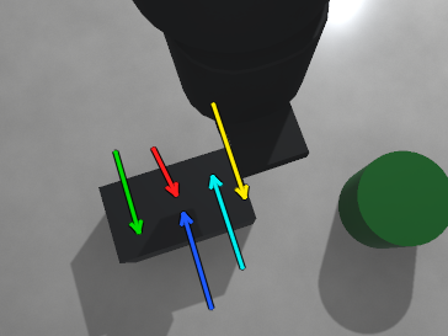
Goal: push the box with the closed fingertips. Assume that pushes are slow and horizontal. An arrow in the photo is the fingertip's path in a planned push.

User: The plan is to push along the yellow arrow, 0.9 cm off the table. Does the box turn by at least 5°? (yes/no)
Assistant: yes
